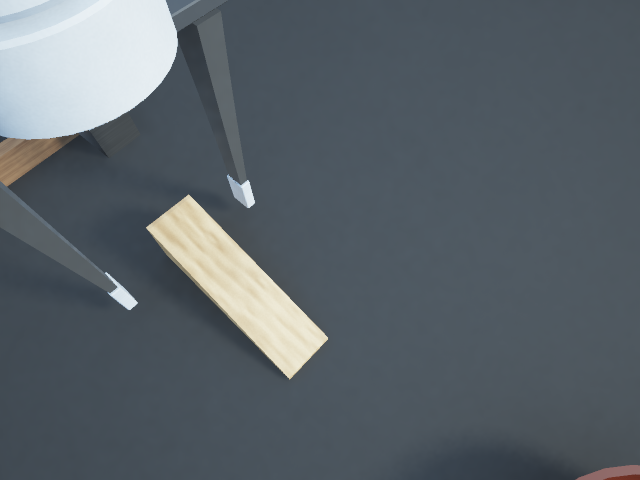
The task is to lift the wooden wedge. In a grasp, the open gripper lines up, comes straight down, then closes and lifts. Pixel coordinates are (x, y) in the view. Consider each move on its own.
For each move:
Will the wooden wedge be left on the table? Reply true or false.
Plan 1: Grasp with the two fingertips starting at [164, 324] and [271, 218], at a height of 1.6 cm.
false
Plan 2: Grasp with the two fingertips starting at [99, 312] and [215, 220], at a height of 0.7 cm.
false
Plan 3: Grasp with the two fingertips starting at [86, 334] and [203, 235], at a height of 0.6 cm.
true
